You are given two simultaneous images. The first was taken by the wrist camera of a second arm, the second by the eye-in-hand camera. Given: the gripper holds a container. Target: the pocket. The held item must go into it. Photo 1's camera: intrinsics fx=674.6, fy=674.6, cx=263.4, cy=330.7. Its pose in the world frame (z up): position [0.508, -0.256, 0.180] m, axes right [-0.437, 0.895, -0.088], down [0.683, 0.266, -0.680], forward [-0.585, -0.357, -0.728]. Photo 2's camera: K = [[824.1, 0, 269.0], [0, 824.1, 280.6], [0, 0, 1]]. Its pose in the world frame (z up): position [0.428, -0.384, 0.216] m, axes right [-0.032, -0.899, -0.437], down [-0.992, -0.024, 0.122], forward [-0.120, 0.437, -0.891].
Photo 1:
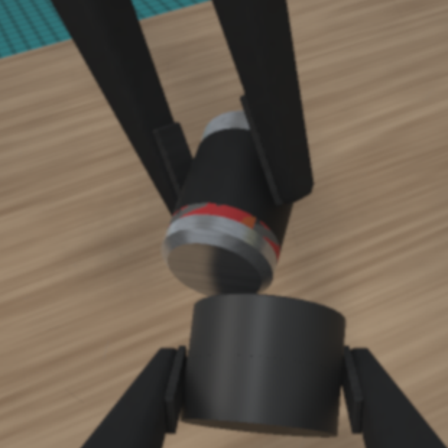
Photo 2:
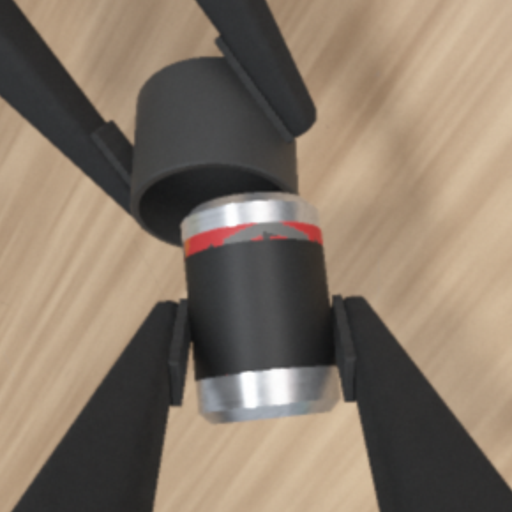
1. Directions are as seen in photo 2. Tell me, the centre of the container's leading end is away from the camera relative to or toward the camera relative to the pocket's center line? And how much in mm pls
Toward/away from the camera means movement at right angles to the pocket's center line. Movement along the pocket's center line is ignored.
11 mm toward

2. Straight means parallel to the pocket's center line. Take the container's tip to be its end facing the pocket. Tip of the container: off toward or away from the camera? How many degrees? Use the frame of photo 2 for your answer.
Toward, 17°

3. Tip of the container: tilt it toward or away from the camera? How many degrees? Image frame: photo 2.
Away, 17°

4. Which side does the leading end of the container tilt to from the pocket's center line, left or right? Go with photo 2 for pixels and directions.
left

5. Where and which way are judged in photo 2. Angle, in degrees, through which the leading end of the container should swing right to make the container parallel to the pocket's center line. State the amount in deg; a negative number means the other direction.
5
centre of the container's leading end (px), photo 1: [214, 273]
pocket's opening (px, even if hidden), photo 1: [269, 313]
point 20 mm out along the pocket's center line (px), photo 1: [278, 223]
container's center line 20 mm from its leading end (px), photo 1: [238, 198]
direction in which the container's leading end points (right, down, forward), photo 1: [-0.23, 0.86, -0.47]
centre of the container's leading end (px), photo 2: [249, 209]
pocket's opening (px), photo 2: [215, 211]
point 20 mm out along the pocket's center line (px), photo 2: [214, 307]
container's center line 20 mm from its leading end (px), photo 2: [261, 322]
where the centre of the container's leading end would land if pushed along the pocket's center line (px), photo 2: [248, 178]
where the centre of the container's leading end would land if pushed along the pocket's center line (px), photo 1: [210, 303]

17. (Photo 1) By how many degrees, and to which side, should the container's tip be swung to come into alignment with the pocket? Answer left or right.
9 degrees, right

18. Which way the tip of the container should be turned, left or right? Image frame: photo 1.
It should be turned to the right.

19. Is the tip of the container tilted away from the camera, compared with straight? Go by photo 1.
No

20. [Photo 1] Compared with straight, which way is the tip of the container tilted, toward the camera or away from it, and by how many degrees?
Toward the camera, 16°
